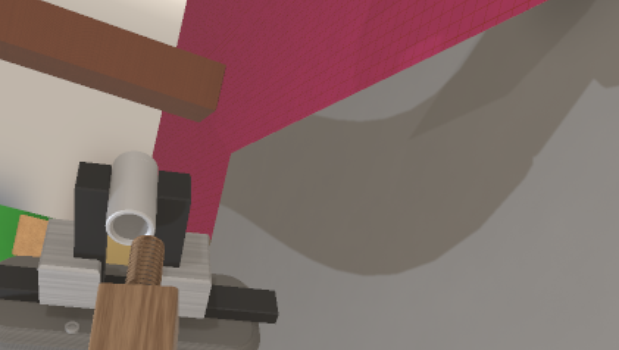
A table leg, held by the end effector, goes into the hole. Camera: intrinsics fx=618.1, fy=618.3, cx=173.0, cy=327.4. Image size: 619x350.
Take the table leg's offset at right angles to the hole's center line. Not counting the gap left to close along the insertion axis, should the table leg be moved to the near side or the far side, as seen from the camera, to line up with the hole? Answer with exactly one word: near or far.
far
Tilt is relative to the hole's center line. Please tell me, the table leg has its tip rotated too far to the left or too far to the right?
Too far to the right.
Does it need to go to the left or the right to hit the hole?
left
